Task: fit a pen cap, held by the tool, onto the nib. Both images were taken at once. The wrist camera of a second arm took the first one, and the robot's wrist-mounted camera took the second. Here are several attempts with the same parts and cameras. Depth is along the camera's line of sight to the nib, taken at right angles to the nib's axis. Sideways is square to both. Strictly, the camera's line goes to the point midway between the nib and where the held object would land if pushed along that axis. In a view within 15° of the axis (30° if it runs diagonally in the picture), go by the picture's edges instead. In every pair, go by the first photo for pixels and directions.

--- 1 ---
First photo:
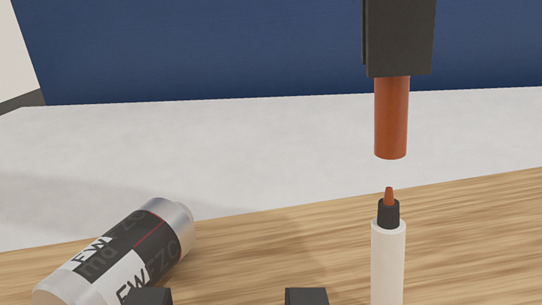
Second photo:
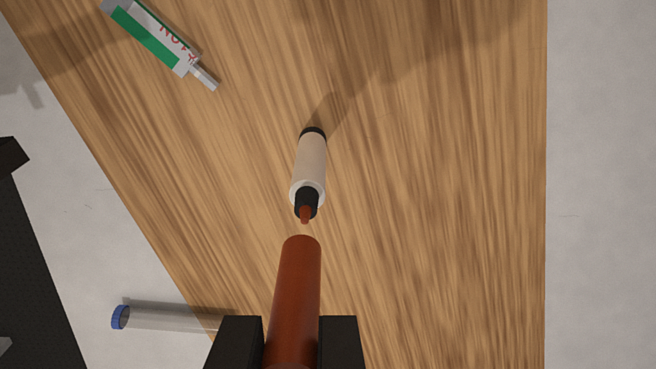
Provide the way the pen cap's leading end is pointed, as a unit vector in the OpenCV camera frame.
[0.10, 0.91, 0.40]

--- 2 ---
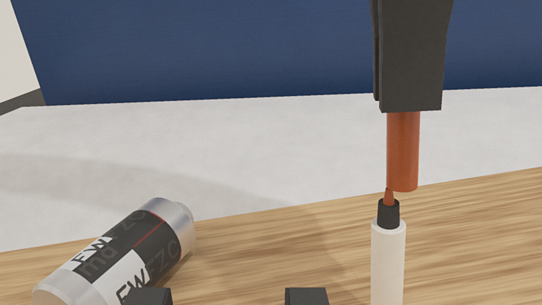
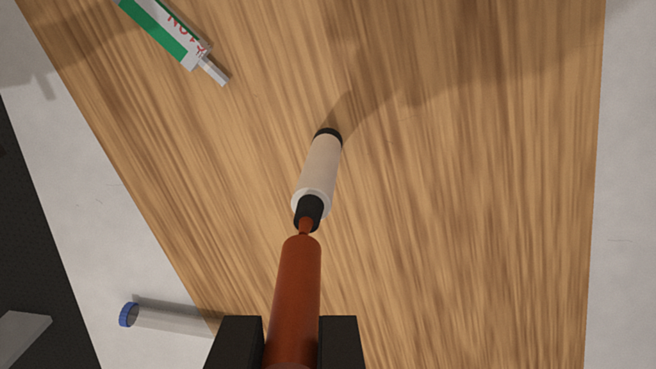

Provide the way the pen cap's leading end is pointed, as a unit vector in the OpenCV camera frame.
[0.09, 0.95, 0.31]

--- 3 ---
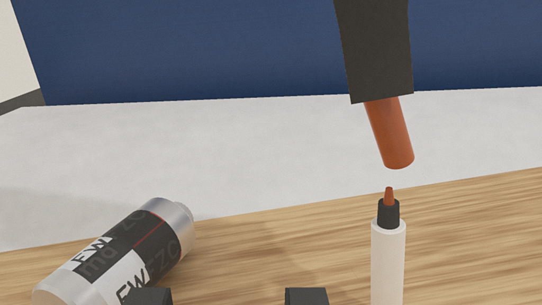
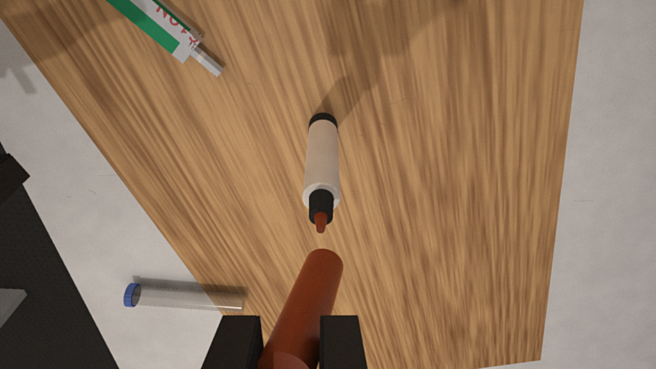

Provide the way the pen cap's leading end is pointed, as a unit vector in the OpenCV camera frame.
[0.40, 0.77, 0.49]

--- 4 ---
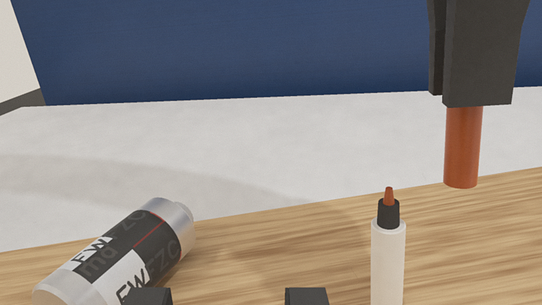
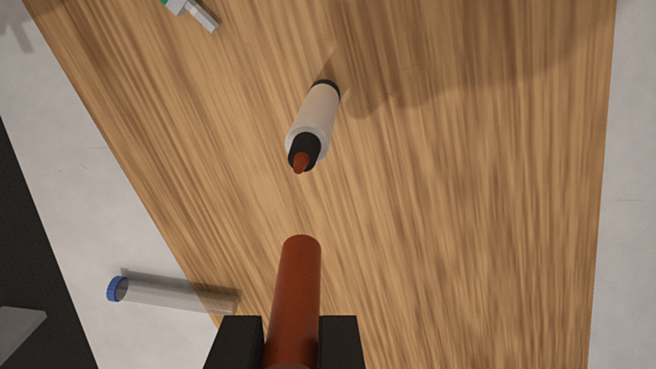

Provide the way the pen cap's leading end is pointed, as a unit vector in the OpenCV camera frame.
[0.10, 0.94, 0.32]

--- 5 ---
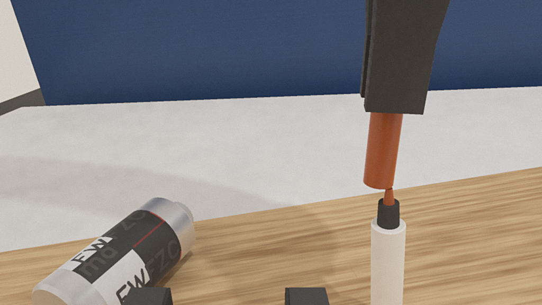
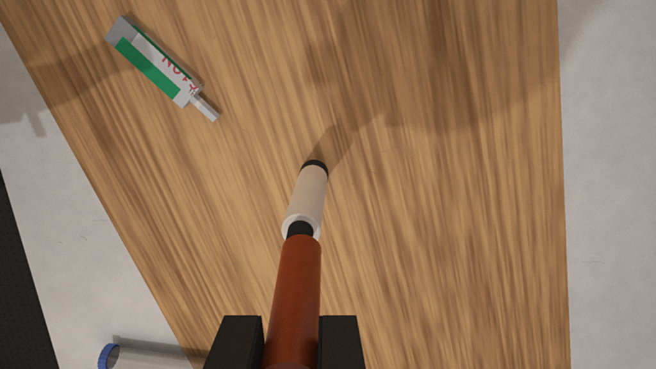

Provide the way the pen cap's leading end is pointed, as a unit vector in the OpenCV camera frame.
[-0.01, 0.93, 0.37]
